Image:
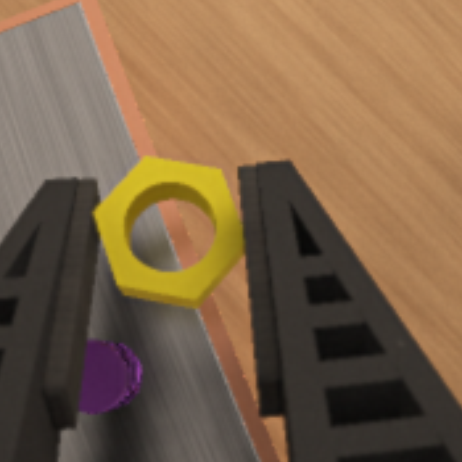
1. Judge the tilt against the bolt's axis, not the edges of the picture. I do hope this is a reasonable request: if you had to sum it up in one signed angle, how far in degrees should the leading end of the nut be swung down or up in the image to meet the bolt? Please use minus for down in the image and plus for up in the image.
+4°

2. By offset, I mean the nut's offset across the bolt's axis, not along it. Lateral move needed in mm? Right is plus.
-11 mm

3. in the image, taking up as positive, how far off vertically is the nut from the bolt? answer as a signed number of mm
+17 mm
